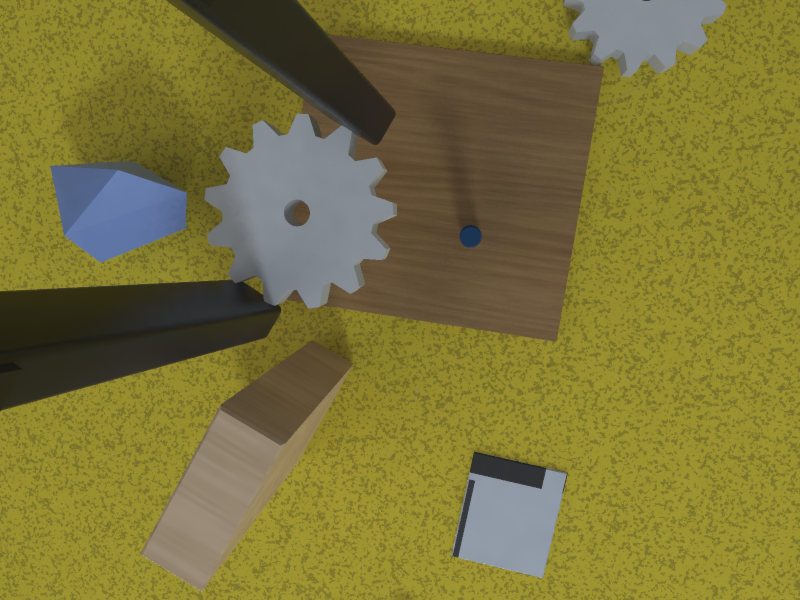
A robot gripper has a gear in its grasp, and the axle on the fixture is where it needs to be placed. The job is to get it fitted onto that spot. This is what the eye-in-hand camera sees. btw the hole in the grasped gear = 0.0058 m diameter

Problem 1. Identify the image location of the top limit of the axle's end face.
(470, 226)

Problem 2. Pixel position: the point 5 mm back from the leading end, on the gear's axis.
(300, 213)

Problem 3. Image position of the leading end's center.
(305, 213)

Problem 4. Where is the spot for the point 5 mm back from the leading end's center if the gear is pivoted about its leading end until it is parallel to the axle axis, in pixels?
(300, 213)

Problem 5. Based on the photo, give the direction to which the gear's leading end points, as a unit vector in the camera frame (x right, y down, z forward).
[0.11, -0.11, 0.99]

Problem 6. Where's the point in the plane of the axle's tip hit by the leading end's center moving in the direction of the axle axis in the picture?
(319, 214)

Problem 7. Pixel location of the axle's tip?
(470, 236)

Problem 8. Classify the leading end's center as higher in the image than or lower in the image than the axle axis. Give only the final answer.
Higher
